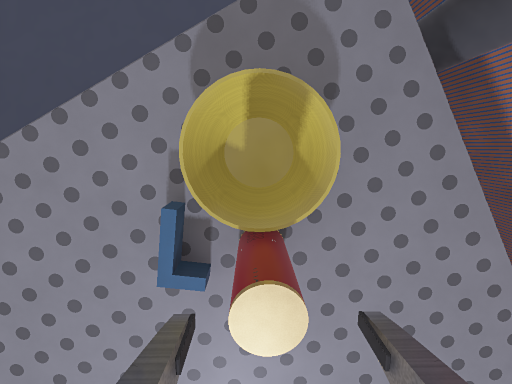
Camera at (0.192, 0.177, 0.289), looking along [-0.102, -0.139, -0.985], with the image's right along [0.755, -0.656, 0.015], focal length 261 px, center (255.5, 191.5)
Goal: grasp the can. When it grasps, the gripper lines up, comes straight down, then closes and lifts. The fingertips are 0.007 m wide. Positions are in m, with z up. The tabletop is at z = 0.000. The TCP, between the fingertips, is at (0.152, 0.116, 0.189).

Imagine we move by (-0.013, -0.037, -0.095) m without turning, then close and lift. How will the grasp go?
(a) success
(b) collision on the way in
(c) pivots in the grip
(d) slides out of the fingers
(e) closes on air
b

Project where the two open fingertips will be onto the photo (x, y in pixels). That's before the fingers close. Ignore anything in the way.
(239, 283) and (325, 282)
